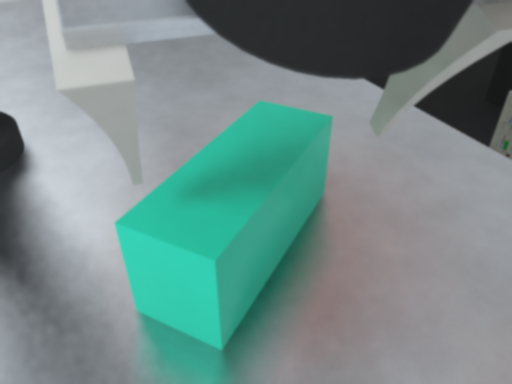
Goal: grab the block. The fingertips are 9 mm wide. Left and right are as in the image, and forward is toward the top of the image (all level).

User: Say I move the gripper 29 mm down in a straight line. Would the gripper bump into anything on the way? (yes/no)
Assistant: yes
